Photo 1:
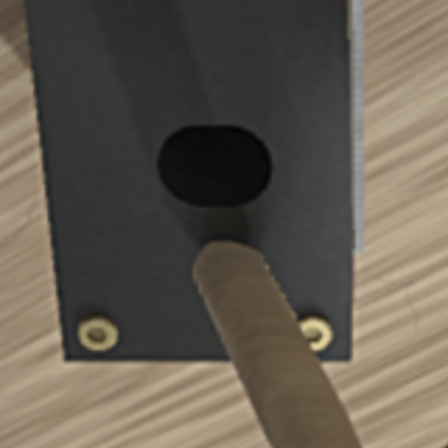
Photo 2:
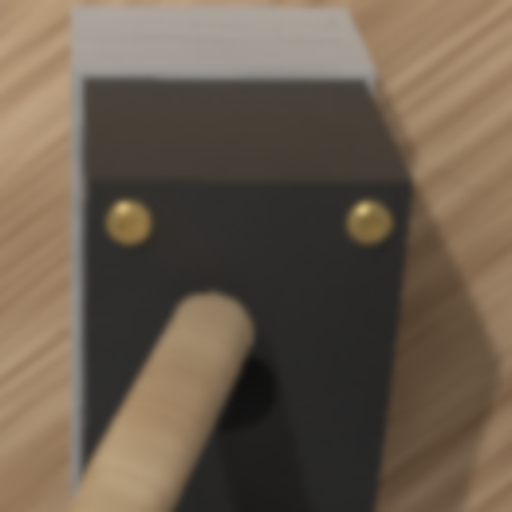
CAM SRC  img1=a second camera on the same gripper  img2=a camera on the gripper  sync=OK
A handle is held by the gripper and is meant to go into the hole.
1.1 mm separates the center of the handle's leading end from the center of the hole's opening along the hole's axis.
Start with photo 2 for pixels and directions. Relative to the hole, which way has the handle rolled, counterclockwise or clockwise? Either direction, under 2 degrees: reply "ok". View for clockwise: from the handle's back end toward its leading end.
Clockwise
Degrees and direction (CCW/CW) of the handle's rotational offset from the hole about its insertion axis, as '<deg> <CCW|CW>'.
15 CW
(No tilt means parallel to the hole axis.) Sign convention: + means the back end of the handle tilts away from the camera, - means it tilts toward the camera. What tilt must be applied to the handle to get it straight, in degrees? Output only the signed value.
+5
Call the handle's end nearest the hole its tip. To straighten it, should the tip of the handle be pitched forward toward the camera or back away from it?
The tip should be pitched forward toward the camera.
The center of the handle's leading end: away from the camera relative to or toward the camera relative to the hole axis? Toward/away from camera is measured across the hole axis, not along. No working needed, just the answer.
Toward
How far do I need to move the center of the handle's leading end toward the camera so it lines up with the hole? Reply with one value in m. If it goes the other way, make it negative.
-0.0129
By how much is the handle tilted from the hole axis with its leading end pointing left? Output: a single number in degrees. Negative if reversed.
-18
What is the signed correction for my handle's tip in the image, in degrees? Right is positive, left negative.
-18°
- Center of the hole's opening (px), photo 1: (214, 166)
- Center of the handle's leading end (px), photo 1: (222, 255)
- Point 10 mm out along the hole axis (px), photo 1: (207, 198)
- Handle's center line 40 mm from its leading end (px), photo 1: (302, 415)
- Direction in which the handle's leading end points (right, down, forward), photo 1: [-0.32, -0.45, 0.84]
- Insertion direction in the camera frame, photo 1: [0.00, -0.45, 0.89]
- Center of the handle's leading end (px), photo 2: (221, 311)
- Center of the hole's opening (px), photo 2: (220, 392)
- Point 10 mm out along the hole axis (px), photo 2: (227, 433)
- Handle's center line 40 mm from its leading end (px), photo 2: (136, 475)
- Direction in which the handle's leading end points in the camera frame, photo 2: [0.32, -0.41, 0.85]
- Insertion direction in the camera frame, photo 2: [0.00, -0.45, 0.89]
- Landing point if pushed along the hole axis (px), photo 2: (221, 307)
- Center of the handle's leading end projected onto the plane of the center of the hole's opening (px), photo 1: (223, 251)
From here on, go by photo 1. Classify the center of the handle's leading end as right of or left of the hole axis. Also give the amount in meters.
Right, 0.0035 m
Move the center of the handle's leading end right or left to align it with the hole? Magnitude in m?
Left, 0.0035 m
